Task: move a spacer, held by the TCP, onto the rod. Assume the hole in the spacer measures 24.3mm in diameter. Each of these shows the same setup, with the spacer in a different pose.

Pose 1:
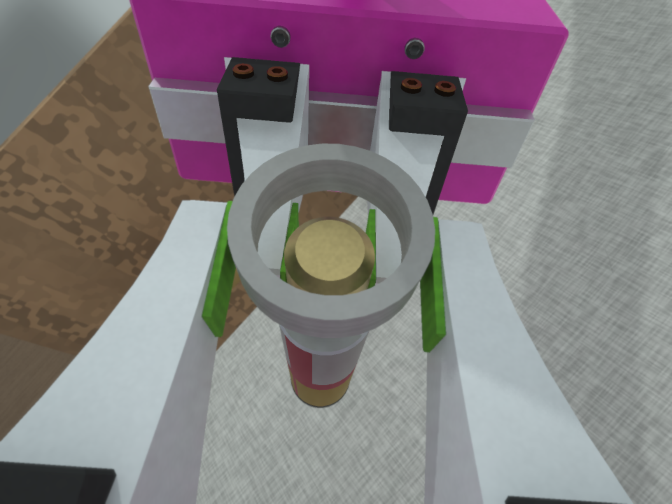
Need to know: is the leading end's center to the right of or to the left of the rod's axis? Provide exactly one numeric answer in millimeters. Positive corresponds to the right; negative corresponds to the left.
0.0

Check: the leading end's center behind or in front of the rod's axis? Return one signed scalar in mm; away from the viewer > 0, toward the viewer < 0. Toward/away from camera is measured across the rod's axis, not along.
0.0
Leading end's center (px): [330, 248]
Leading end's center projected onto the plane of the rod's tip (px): [330, 249]

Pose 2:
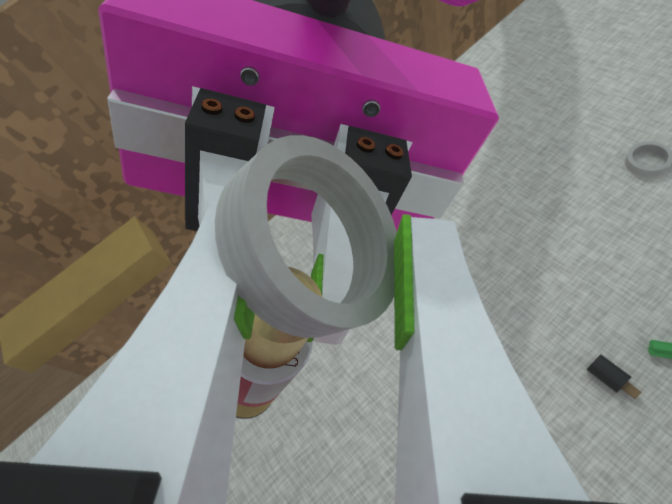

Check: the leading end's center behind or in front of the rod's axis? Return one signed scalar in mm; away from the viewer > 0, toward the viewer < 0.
4.6
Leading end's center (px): [300, 245]
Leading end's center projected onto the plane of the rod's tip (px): [288, 276]

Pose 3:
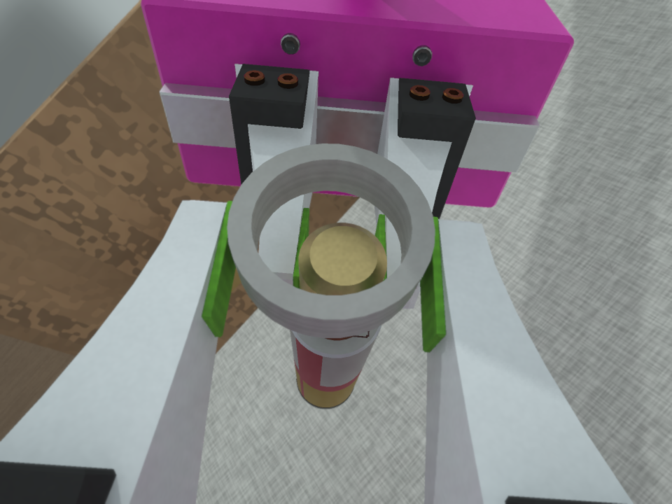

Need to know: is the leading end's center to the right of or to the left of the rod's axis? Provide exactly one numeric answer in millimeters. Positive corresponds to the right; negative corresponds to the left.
-2.5
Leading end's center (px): [330, 248]
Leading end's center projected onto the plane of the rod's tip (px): [329, 253]

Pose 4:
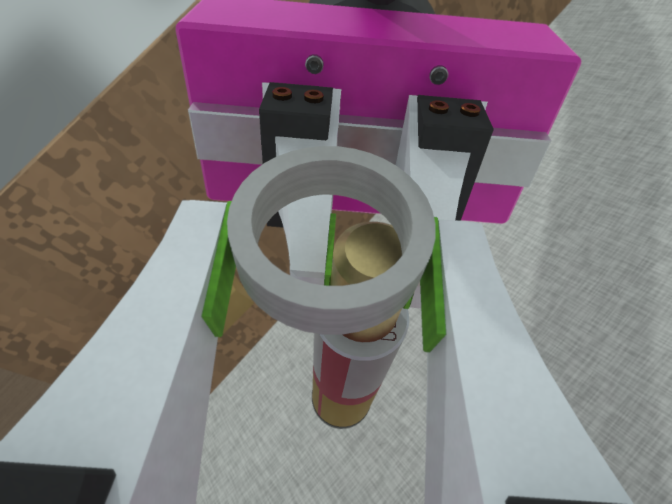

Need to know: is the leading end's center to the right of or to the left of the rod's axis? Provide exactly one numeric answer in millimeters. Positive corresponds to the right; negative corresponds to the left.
-8.2

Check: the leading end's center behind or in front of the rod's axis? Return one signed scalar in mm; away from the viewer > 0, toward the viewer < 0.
-3.6
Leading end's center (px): [330, 248]
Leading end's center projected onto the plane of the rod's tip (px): [329, 258]

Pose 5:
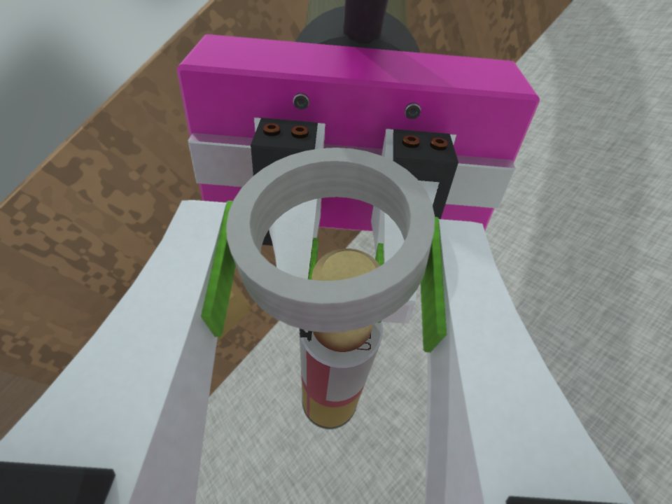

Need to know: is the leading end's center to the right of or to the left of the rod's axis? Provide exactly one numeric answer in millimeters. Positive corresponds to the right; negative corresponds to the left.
-3.7

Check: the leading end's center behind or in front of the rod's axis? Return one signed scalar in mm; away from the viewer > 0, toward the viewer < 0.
-5.8
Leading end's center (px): [332, 248]
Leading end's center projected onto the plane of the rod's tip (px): [328, 296]

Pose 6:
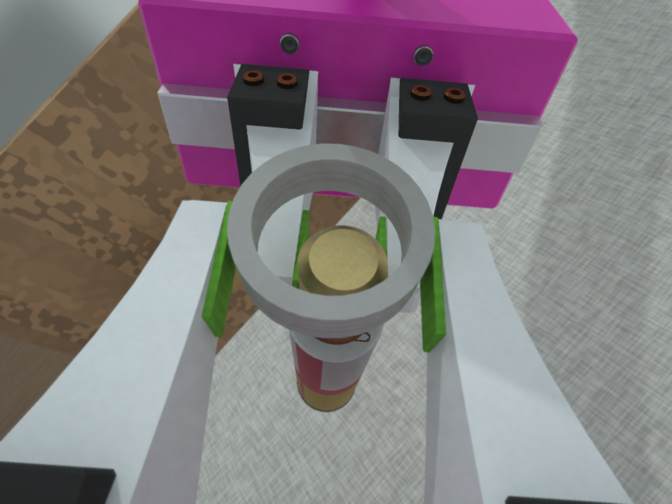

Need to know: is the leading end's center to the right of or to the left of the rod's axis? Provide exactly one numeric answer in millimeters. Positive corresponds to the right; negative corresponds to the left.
-2.5

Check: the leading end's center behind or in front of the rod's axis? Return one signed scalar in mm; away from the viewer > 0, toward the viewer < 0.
1.1
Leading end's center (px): [330, 248]
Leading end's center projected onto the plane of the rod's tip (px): [330, 251]

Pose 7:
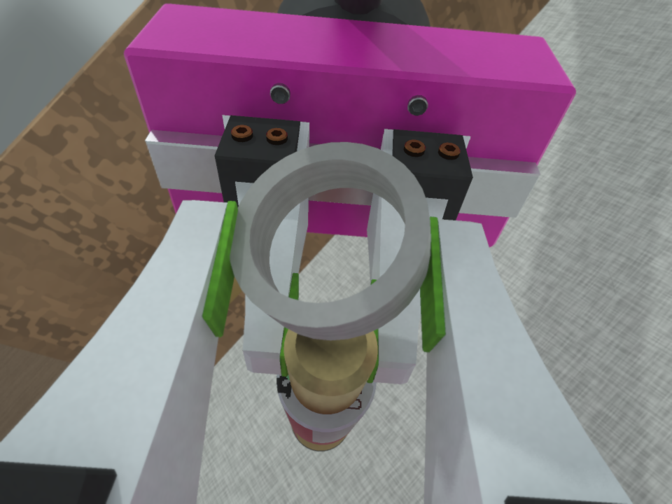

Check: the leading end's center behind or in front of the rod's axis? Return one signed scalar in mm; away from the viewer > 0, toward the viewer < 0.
14.9
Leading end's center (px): [336, 248]
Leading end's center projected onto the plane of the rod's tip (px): [335, 262]

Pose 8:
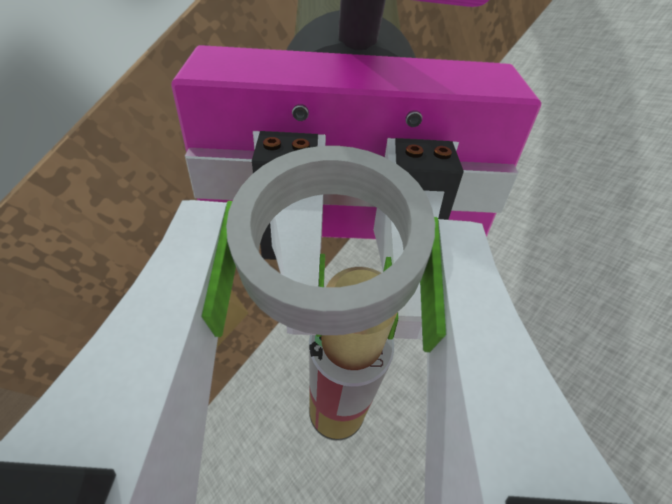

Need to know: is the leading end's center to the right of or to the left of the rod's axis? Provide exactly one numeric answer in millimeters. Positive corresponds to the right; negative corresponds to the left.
-6.9

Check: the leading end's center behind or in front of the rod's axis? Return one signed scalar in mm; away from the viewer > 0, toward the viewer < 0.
-1.7
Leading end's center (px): [331, 248]
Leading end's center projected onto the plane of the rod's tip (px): [327, 296]
